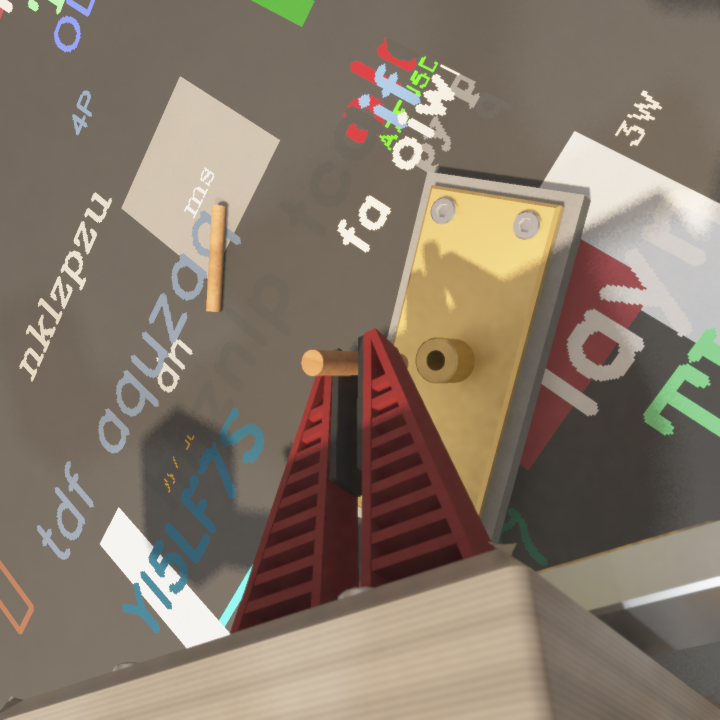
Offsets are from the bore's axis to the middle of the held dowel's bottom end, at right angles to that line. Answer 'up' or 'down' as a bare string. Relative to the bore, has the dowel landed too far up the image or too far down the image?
down
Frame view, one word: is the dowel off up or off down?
down
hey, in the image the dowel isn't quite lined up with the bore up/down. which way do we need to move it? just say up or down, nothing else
up
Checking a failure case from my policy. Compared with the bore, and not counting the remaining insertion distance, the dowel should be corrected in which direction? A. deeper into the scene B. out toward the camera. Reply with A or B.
B
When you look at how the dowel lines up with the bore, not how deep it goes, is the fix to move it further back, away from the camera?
No
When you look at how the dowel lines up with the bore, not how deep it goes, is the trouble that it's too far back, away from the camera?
Yes
